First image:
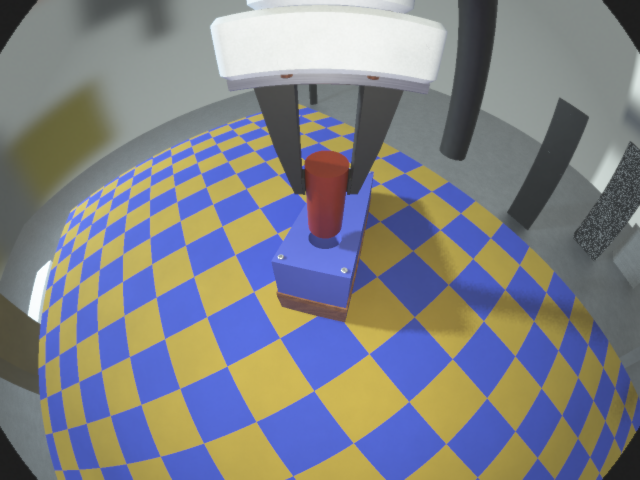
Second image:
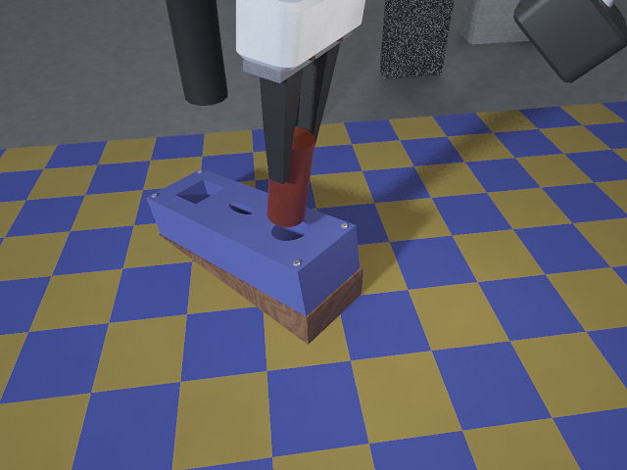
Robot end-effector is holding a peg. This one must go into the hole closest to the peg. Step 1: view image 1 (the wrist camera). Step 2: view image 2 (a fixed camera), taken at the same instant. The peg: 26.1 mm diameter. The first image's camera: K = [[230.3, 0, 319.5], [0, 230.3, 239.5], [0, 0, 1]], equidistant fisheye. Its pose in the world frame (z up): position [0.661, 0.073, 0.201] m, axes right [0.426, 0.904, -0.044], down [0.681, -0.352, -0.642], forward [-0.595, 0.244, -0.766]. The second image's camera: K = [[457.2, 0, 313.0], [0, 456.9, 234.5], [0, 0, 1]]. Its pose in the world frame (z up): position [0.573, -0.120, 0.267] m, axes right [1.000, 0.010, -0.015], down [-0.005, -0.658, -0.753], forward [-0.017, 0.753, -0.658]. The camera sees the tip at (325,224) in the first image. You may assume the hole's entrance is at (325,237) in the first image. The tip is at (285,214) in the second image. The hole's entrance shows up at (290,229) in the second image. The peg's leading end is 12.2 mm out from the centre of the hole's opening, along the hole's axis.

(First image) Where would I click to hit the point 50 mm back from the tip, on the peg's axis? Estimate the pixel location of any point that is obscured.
(326,175)
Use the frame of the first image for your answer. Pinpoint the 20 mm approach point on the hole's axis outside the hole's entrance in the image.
(325,217)
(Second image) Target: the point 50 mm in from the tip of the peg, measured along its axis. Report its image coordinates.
(292,151)
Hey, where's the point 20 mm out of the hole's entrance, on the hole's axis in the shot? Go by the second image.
(285,205)
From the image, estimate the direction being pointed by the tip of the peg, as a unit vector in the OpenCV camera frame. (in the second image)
[-0.12, 0.74, 0.67]
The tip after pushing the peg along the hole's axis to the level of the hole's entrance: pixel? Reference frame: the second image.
(288,229)
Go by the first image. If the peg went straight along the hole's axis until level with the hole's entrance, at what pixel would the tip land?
(324,236)
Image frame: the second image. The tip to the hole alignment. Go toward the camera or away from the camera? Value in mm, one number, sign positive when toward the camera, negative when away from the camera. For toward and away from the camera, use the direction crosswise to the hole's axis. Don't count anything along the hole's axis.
0.7
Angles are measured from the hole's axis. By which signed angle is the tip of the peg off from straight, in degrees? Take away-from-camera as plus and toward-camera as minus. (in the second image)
+9°
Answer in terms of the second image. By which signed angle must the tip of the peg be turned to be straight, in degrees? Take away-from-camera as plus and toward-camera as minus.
-9°
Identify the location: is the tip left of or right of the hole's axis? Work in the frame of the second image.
Left
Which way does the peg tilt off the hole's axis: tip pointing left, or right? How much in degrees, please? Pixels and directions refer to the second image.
Left, 13°
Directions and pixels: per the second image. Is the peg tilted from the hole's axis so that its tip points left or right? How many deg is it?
Left, 13°
